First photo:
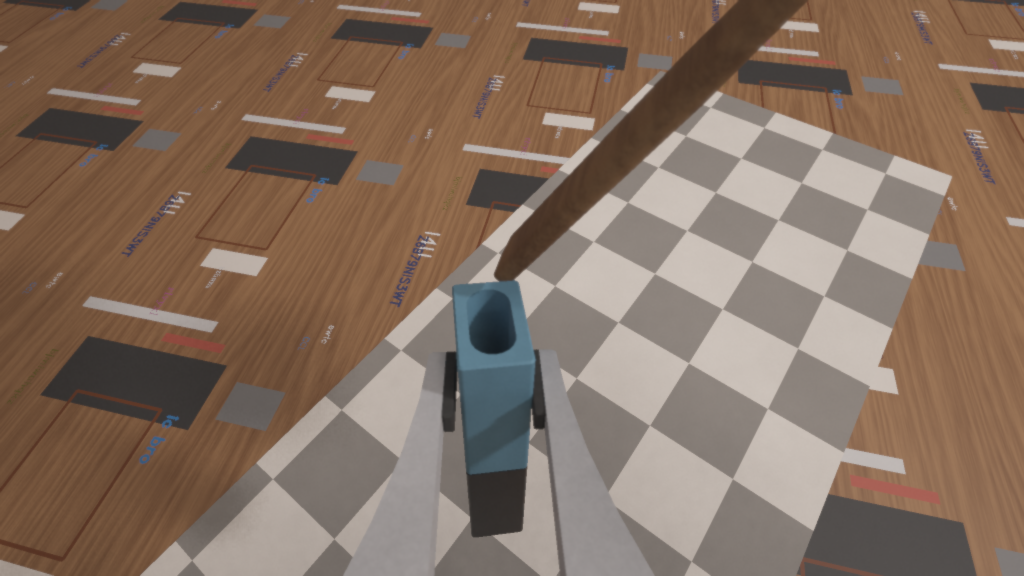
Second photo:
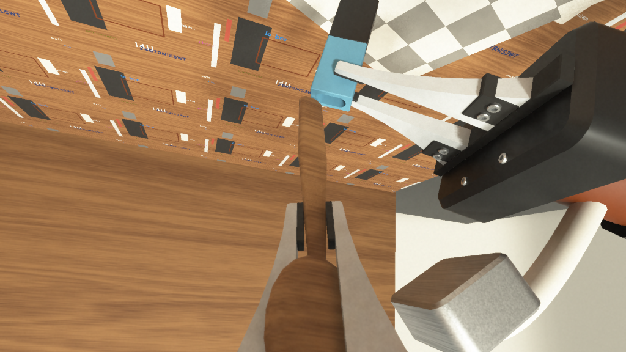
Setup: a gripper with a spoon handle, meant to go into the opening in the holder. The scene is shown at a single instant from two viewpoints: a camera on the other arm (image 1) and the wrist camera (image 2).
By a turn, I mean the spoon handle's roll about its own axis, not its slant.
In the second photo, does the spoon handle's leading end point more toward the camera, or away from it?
Away

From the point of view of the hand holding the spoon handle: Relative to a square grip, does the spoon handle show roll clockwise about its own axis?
Yes
